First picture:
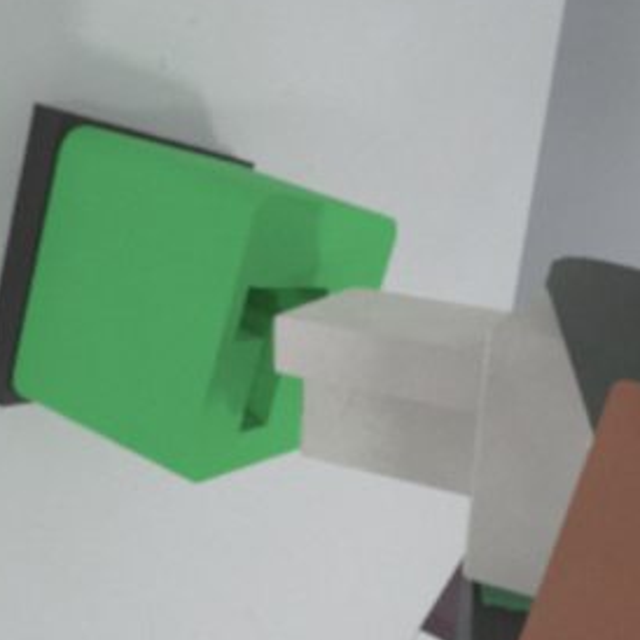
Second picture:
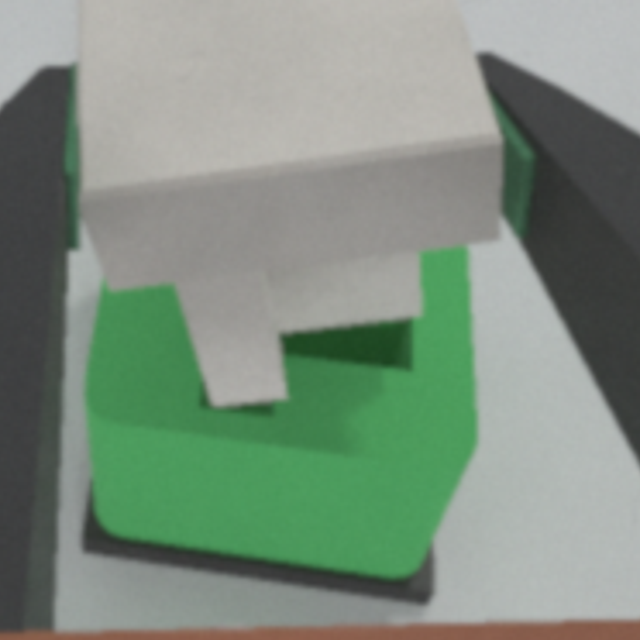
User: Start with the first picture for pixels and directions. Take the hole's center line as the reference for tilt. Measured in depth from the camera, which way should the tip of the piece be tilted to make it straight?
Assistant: Toward the camera

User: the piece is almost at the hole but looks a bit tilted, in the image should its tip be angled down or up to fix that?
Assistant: its tip should be angled up.

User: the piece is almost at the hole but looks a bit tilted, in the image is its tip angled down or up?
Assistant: its tip is angled down.

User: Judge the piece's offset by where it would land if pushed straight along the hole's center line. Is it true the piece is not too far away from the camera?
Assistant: Yes

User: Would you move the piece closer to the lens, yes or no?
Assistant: No

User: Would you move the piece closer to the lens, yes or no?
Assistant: No

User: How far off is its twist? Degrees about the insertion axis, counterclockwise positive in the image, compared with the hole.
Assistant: +10
